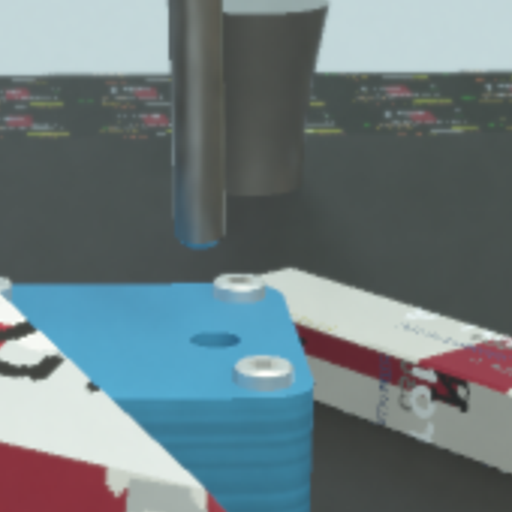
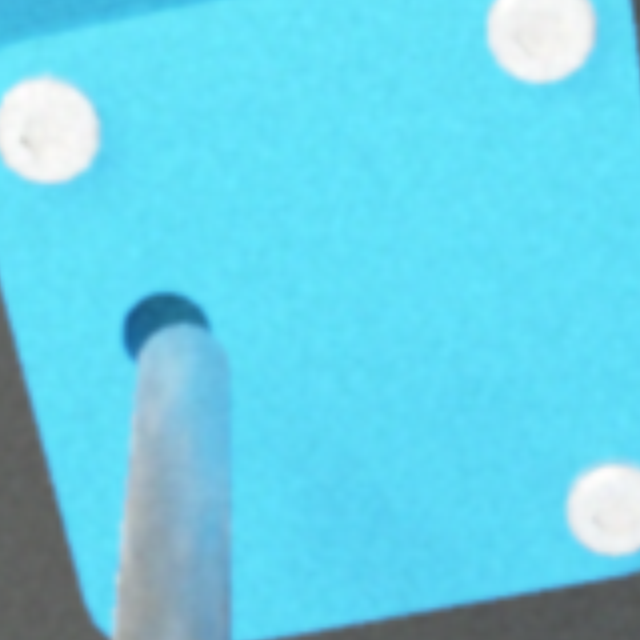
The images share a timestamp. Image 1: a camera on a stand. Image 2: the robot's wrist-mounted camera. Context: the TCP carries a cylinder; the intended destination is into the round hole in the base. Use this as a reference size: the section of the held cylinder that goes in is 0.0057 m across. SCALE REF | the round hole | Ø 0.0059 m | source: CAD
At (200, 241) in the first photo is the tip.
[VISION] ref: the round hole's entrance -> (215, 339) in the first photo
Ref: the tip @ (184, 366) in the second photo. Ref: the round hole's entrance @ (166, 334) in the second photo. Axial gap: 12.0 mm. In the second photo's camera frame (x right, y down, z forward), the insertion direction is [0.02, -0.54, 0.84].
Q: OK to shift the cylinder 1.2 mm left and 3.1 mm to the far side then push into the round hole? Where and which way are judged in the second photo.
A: Not yet. Tilt the cylinder's tail end 7° to the far side, pivoting on its tip. Then make that move, and slide it straight in.
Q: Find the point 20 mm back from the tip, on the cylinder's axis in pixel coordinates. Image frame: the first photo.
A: (196, 60)
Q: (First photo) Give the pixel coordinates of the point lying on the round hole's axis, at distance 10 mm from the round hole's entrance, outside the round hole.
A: (216, 253)
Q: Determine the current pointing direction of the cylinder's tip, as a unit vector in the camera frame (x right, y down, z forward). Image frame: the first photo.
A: [0.01, 0.81, 0.58]
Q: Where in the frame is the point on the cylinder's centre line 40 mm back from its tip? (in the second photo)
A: (174, 602)
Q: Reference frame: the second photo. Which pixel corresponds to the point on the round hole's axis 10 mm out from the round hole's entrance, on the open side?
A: (162, 397)
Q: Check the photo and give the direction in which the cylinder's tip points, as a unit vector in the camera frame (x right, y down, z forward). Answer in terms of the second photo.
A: [0.01, -0.44, 0.90]
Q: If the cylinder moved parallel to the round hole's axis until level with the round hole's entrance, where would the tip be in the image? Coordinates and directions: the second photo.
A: (188, 290)
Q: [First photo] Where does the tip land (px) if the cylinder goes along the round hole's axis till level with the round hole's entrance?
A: (199, 347)
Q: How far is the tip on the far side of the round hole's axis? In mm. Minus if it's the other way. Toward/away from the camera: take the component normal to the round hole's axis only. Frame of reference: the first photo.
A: -2.8
